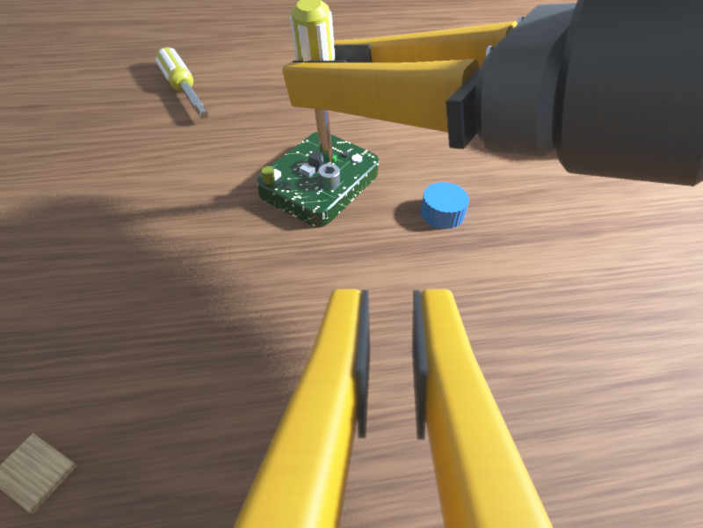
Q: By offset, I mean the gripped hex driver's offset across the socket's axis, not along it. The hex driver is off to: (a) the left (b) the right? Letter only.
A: a
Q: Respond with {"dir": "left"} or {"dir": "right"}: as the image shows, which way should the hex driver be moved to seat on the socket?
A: {"dir": "right"}
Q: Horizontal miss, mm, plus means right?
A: -1 mm
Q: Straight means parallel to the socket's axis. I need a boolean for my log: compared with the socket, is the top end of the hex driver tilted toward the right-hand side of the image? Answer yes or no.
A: no
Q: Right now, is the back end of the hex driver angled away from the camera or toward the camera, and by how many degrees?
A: Toward the camera, 7 degrees
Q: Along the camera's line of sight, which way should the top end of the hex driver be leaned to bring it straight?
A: Away from the camera
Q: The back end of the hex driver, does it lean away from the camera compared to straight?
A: No
